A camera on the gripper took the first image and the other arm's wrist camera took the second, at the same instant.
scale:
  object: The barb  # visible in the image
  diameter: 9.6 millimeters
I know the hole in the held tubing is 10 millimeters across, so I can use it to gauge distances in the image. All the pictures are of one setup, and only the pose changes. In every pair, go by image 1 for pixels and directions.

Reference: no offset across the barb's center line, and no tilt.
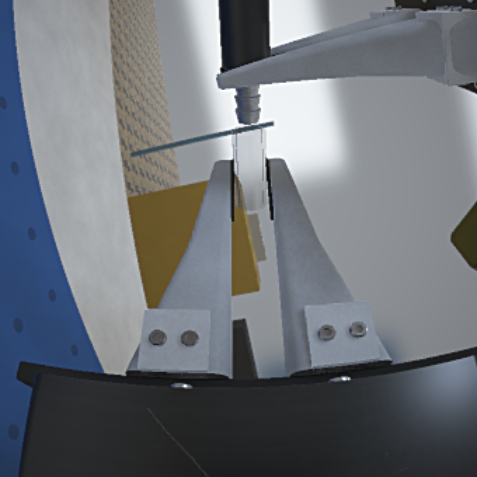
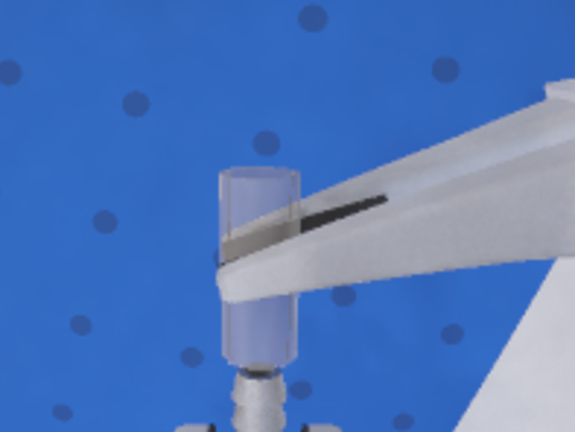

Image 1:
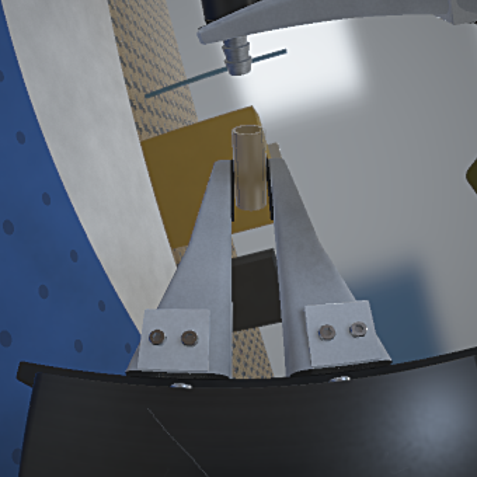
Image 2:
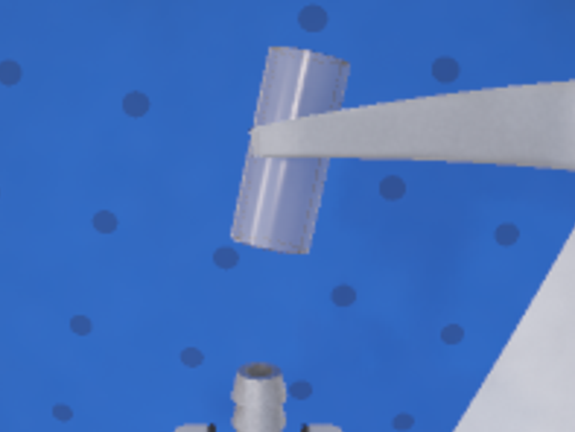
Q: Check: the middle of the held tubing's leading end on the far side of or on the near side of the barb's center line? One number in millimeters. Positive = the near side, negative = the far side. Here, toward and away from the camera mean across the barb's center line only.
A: 1.5
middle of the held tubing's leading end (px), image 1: (248, 129)
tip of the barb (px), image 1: (240, 71)
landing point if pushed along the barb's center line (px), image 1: (239, 73)
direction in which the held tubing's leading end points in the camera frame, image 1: [-0.04, -0.89, -0.46]

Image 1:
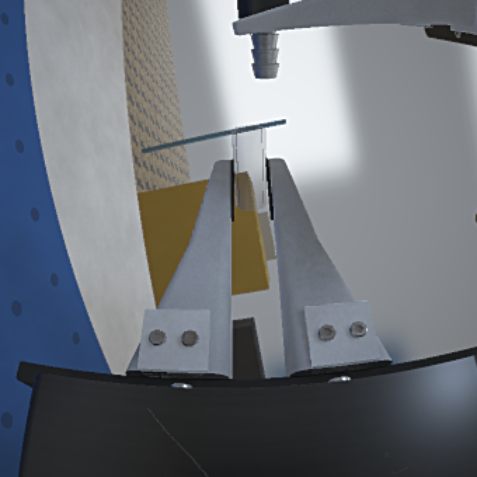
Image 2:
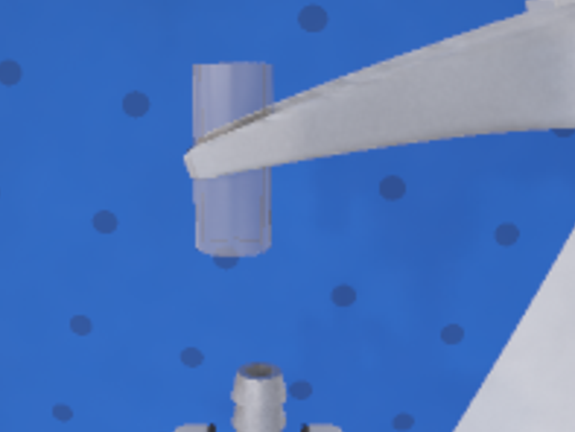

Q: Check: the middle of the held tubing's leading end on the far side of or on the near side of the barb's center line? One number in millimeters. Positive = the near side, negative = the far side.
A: -4.3
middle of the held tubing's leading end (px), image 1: (248, 129)
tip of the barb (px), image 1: (265, 77)
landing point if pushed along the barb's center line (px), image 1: (246, 75)
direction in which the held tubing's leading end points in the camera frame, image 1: [-0.04, -0.89, -0.46]

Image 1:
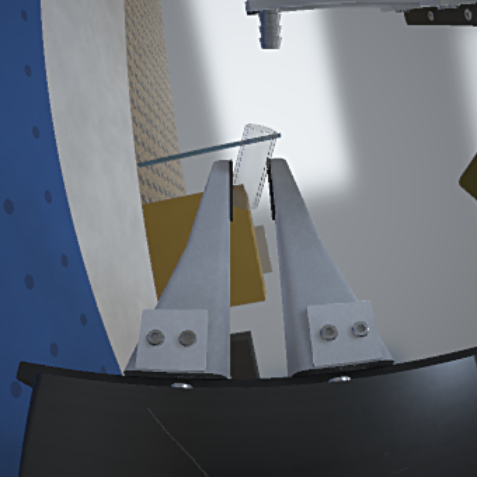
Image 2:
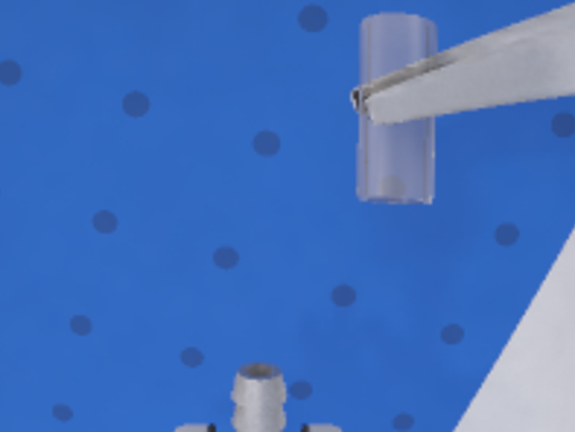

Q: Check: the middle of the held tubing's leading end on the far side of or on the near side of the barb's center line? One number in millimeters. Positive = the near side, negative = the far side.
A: 22.4
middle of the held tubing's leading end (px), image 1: (261, 128)
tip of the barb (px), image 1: (270, 49)
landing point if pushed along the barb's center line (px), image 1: (259, 51)
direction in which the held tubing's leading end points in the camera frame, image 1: [0.23, -0.90, -0.38]
